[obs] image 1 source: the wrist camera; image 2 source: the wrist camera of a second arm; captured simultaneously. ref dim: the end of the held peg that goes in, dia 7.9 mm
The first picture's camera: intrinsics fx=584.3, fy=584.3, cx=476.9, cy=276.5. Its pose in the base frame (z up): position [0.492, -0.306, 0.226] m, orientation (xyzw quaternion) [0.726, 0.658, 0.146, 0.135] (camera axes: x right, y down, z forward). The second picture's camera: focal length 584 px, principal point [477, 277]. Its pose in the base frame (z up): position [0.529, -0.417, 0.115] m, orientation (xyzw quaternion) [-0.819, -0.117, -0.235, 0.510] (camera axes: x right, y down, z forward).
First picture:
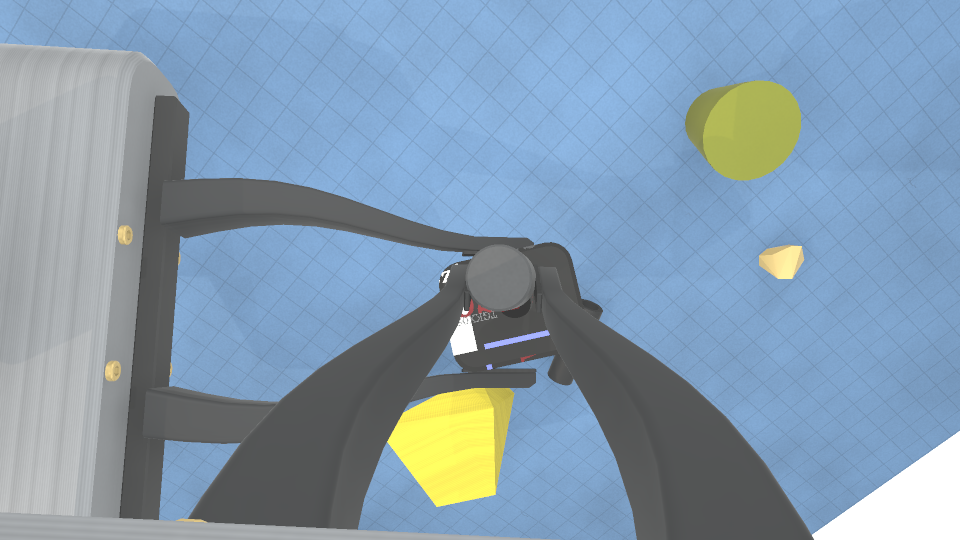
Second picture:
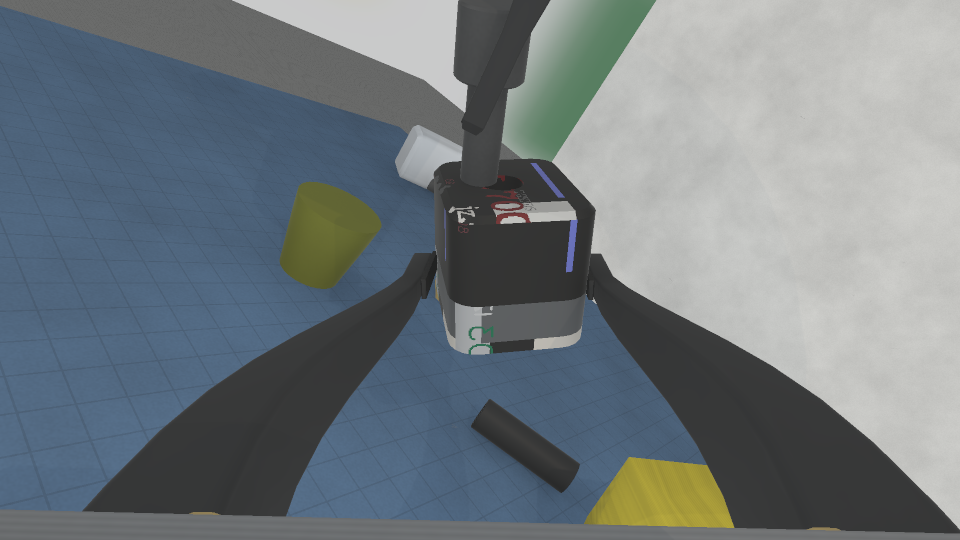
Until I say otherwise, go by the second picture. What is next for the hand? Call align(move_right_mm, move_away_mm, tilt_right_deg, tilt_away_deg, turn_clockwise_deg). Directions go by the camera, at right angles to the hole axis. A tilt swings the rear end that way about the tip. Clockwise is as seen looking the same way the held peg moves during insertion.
align(4.8, -0.3, -5, 7, 0)
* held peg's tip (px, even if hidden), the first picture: [515, 281]
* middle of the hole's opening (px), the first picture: [514, 299]
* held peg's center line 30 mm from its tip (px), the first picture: [501, 278]
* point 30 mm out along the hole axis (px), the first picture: [517, 289]
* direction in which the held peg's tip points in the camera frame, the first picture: [0.16, 0.03, 0.99]
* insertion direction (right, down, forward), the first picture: [0.04, 0.11, 0.99]
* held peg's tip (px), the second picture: [478, 178]
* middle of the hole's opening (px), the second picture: [501, 182]
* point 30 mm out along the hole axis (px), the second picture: [506, 30]
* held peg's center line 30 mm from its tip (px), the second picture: [493, 30]
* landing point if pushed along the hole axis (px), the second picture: [478, 181]
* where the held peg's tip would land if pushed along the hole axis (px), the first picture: [515, 281]
